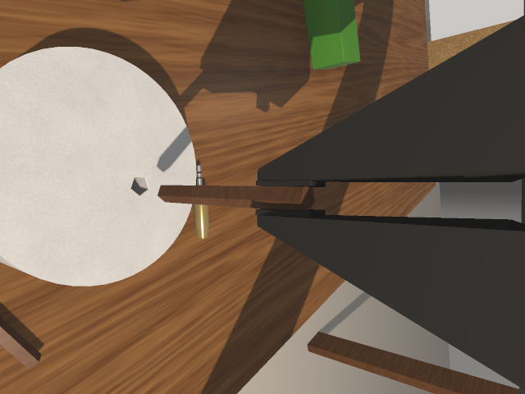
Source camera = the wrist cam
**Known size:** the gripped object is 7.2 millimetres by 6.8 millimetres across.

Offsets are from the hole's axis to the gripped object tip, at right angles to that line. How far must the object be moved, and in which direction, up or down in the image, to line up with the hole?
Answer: 3.1 mm up
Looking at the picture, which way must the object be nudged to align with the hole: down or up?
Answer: Up
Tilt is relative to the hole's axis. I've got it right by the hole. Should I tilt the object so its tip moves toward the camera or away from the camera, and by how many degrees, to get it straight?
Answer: Tip toward the camera, 2°
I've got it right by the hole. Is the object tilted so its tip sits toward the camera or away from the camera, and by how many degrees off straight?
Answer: Tip away from the camera, 2°
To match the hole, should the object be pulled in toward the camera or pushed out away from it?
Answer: Pushed out
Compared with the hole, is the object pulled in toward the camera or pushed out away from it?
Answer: Pulled in
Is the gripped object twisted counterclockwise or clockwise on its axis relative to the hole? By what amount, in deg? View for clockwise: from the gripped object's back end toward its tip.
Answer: 0 degrees
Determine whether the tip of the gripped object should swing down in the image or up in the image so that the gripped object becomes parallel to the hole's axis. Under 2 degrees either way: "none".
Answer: none
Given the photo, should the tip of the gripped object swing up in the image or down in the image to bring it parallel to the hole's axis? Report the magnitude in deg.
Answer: Down, 1 degree
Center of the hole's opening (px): x=140, y=185
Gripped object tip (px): x=165, y=192
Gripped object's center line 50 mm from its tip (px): x=258, y=196
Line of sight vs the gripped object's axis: 33 degrees
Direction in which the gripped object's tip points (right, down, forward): [-0.75, -0.03, 0.66]
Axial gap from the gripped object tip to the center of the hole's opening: 19.4 mm
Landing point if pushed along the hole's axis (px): x=138, y=192
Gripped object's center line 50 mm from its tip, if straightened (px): x=262, y=193
